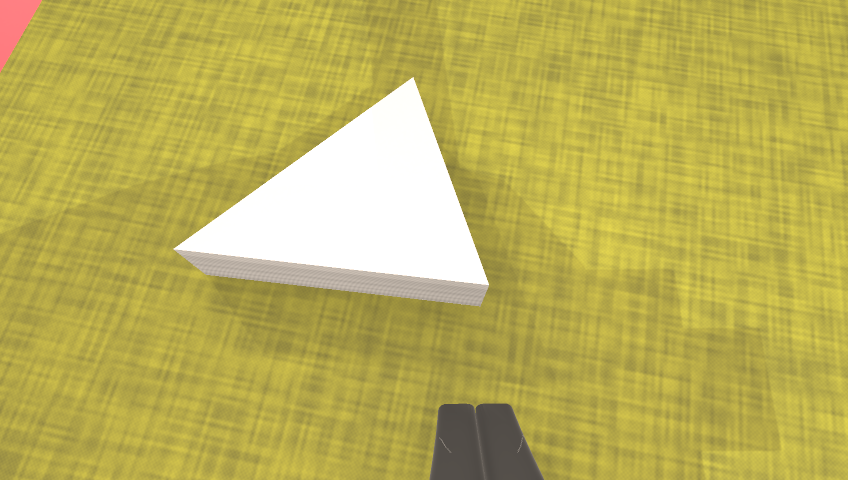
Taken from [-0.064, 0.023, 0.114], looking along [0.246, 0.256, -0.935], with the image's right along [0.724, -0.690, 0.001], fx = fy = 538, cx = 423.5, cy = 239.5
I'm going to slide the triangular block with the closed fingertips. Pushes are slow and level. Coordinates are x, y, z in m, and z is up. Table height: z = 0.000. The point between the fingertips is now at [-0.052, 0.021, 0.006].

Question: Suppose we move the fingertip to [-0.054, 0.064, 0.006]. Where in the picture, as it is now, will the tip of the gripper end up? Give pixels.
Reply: [322, 263]

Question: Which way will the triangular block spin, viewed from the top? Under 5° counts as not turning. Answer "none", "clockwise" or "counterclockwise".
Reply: clockwise
